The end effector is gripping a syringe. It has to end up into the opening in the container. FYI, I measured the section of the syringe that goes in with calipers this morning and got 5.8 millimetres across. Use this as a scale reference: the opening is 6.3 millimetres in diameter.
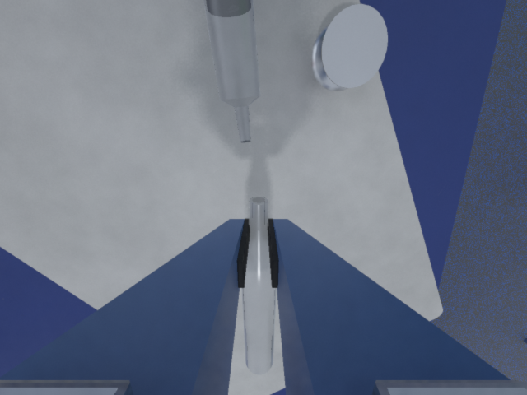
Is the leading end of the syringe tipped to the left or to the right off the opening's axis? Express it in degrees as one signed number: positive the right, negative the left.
5
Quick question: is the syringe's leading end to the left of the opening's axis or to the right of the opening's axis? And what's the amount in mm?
left, 6 mm
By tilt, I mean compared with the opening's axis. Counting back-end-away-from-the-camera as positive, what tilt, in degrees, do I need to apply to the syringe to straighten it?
3 degrees
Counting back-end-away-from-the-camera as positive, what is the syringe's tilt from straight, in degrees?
-3 degrees
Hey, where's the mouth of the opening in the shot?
(258, 199)
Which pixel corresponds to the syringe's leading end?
(245, 141)
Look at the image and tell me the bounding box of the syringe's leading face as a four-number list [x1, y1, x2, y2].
[240, 140, 250, 142]
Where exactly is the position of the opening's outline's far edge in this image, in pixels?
(258, 197)
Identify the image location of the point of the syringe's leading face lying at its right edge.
(250, 140)
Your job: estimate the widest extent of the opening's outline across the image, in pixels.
13 px
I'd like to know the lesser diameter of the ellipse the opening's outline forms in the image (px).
5 px
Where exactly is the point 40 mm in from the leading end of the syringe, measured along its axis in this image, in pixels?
(231, 22)
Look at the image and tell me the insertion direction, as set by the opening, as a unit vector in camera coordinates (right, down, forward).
[0.00, 0.91, 0.41]
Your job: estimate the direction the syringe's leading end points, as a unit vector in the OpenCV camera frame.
[0.09, 0.89, 0.46]
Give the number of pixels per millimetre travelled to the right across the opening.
2.0
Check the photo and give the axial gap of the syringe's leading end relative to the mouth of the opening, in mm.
28 mm
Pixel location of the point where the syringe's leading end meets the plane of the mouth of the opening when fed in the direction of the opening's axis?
(247, 199)
